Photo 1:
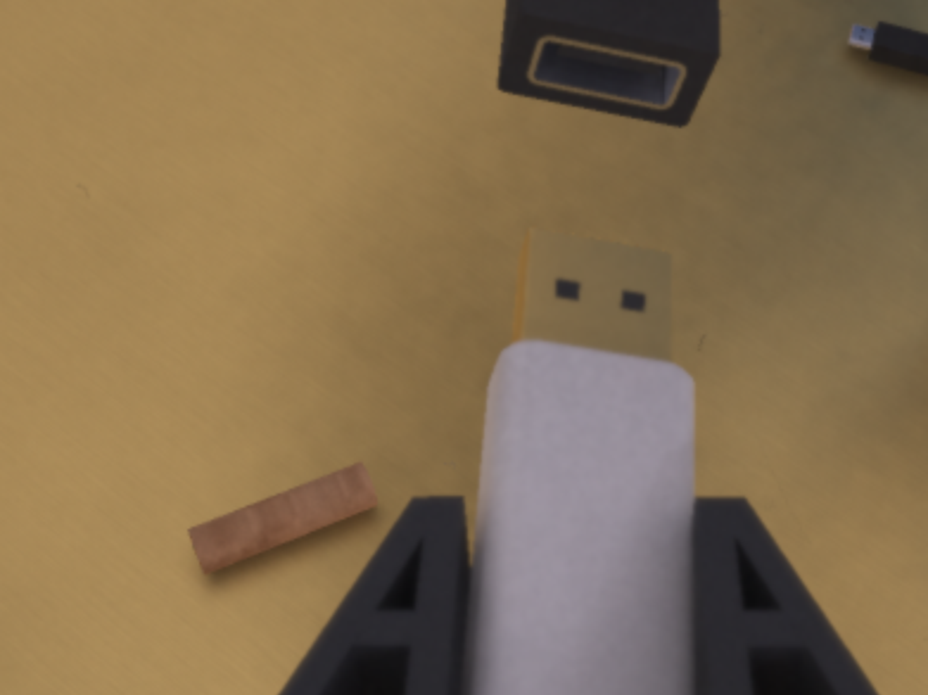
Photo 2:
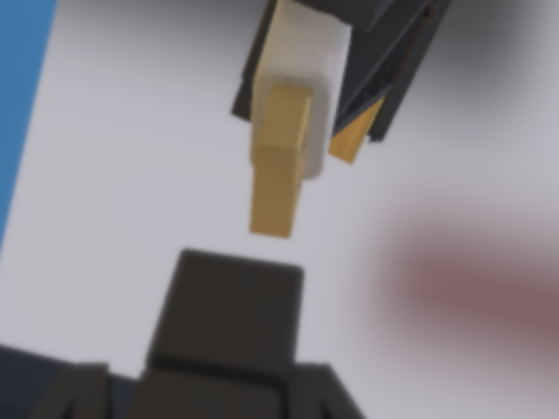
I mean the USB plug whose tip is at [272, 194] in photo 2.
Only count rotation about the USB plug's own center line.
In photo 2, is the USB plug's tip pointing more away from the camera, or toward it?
toward
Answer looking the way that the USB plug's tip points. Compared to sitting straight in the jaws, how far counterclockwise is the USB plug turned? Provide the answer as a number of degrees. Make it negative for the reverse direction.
-14
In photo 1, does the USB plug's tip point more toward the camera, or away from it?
away
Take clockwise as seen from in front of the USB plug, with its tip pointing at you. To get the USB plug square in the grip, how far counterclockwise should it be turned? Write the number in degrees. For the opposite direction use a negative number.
-14
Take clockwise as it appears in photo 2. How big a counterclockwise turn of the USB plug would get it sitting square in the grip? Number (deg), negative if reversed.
-14
